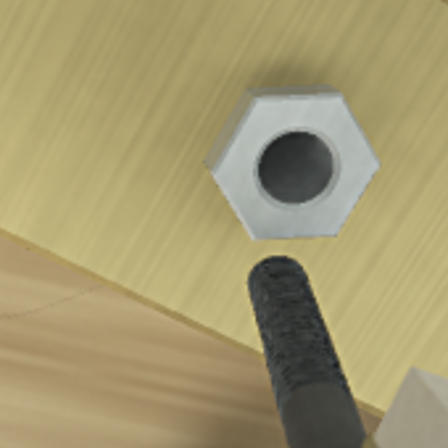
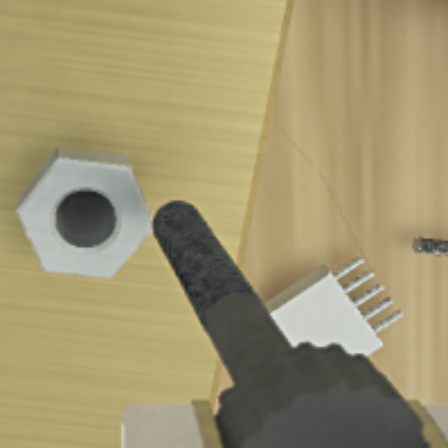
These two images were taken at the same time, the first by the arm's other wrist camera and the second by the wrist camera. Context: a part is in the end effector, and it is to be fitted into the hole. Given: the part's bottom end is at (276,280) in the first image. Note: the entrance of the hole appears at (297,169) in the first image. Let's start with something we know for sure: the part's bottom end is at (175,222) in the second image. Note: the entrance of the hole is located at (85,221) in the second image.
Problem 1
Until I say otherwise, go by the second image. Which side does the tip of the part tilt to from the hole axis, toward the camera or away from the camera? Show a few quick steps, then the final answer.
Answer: Tip at (175,222)
30 mm back along its center line: (262,363)
If it were straight, that would be at (221,354)
The difference has a component of 17.3 px away from the camera
At about 10.61 px/mm, that's 17.3 / 10.61 = 1.6 mm
Its rear end leans asin(1.6 / 30) = 3° that way, so its tip points toward the camera
Answer: Toward
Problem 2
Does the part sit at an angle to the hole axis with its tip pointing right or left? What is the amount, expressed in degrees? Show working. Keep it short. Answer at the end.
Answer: Tip at (175,222)
30 mm back along its center line: (262,363)
If it were straight, that would be at (221,354)
The difference has a component of 38.4 px right
At about 12.05 px/mm, that's 38.4 / 12.05 = 3.2 mm
Its rear end leans asin(3.2 / 30) = 6° that way, so its tip points left
Answer: Left, 6°
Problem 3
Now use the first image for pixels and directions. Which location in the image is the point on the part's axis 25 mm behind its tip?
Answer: (323,430)
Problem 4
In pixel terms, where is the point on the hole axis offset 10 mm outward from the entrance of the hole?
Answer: (323,198)
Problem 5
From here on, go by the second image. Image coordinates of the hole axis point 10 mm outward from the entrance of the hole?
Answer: (88,254)
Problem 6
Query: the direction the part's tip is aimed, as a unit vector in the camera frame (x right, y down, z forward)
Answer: [-0.11, -0.30, 0.95]
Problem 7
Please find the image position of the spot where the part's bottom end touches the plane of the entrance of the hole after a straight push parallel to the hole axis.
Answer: (171,210)
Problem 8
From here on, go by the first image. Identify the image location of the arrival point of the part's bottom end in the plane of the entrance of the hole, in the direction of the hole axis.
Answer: (268,266)
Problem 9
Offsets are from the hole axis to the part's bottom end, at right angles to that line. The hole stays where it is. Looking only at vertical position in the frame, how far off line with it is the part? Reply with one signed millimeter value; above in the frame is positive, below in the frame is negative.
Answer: -10.2 mm
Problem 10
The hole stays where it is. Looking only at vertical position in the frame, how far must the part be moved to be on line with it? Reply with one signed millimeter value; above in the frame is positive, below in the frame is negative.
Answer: +10.2 mm
